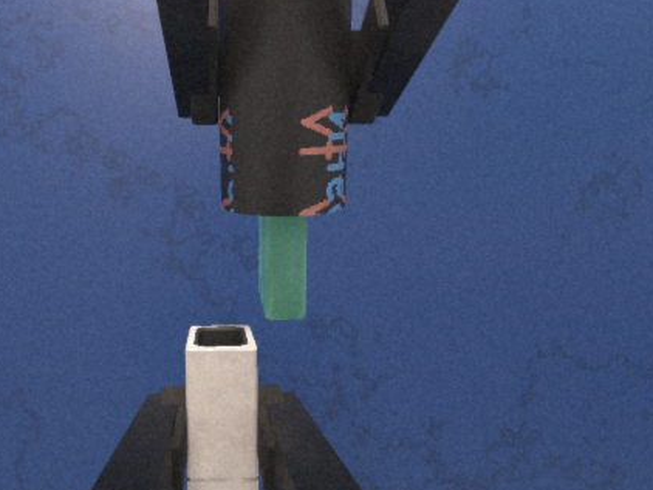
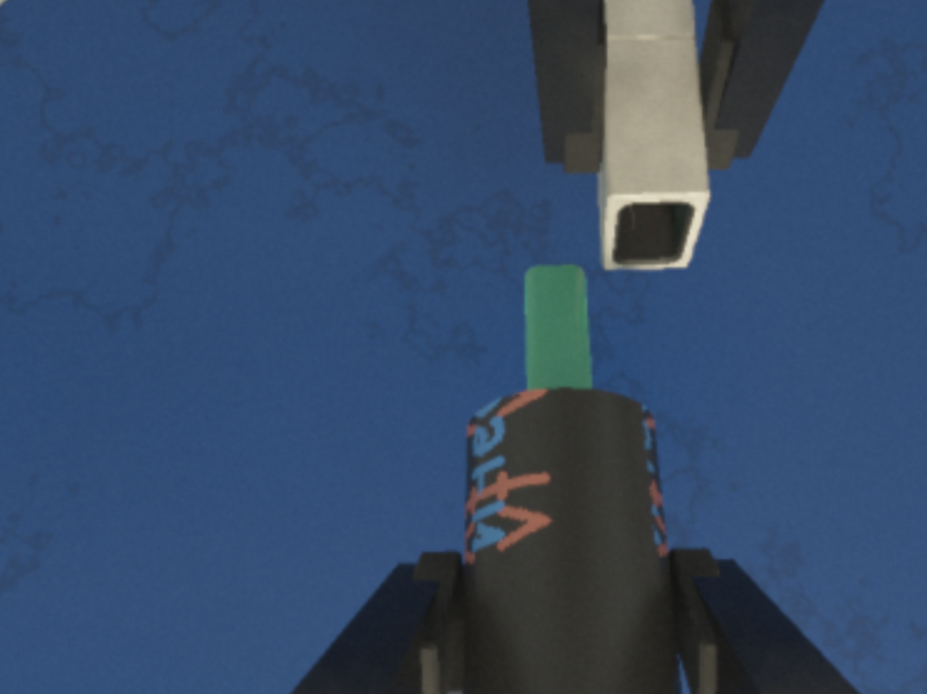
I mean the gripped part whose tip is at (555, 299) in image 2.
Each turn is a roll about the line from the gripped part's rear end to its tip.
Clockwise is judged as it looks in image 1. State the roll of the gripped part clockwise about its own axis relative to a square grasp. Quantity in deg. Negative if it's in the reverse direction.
0
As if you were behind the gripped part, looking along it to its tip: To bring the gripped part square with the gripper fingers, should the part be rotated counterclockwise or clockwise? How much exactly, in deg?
0°
